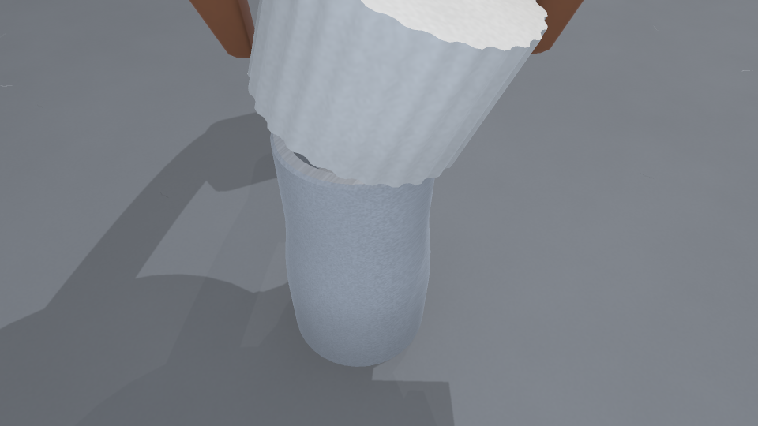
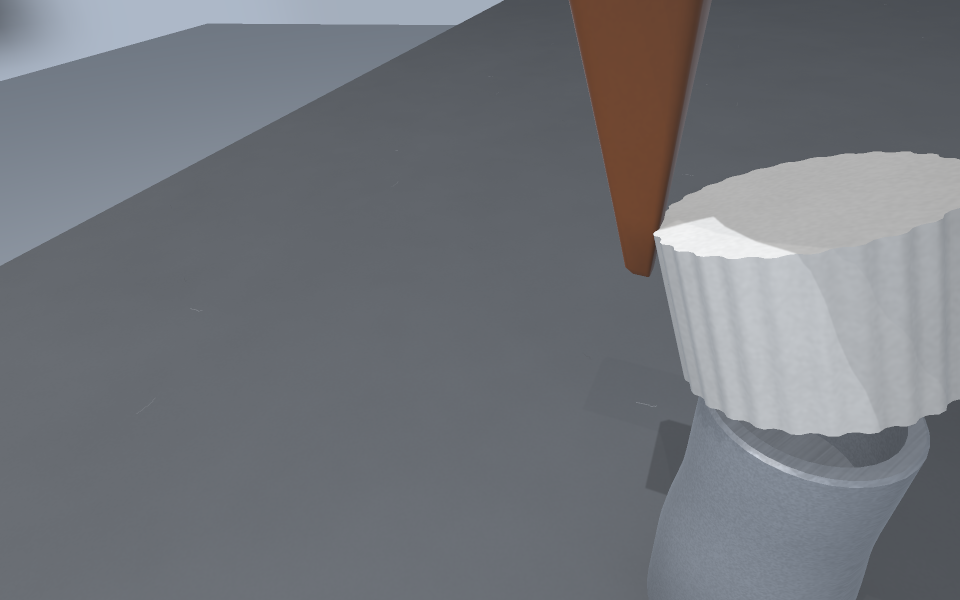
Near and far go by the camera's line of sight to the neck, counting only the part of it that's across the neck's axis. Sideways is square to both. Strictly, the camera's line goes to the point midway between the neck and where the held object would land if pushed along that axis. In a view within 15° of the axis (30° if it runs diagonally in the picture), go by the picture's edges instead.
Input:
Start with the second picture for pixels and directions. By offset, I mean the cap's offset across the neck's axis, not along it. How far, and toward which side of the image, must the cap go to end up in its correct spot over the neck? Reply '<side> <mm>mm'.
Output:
right 1.5mm
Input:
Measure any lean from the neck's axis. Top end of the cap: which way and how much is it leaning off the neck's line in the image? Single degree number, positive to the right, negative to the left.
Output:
-20°
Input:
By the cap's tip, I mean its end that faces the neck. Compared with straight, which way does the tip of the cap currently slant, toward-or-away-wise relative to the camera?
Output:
Toward the camera
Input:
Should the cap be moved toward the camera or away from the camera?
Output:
toward the camera
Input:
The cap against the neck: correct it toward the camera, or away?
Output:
toward the camera
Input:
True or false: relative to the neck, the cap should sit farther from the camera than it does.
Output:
False
